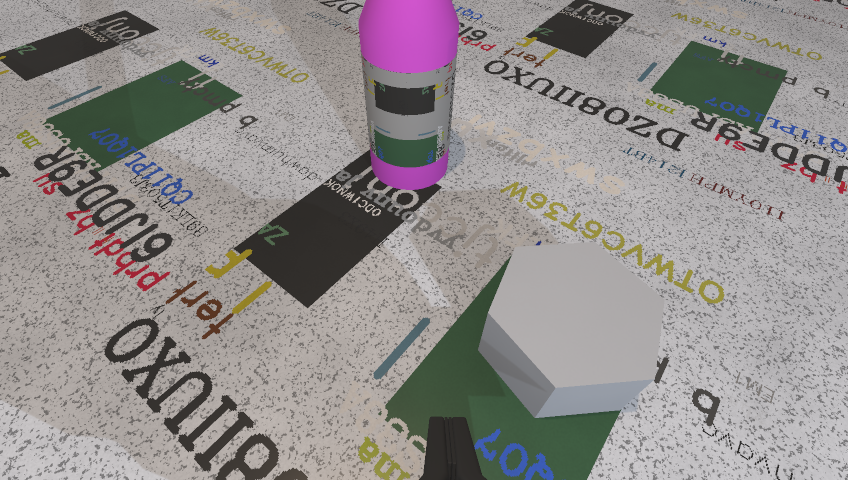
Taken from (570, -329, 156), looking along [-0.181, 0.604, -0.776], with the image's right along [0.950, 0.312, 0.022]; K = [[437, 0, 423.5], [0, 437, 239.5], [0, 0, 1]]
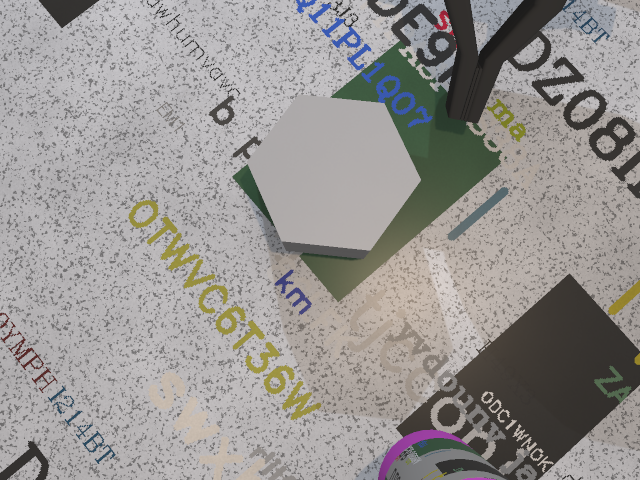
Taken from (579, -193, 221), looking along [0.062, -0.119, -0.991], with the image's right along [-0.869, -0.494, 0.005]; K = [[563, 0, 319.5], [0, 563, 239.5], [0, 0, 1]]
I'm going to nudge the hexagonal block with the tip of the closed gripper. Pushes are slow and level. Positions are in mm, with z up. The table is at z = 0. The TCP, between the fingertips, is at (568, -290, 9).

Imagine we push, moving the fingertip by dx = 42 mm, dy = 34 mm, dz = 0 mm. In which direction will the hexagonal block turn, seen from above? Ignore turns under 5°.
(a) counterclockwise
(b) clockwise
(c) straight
a

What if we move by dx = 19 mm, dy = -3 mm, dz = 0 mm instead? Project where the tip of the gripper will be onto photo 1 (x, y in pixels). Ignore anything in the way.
(504, 471)
